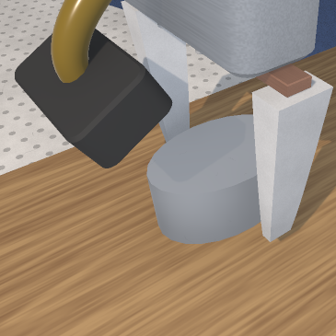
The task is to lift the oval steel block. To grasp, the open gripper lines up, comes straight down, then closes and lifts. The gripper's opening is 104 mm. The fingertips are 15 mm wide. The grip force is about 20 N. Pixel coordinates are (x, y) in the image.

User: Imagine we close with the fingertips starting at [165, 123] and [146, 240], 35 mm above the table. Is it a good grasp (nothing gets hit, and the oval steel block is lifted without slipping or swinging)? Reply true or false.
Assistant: false
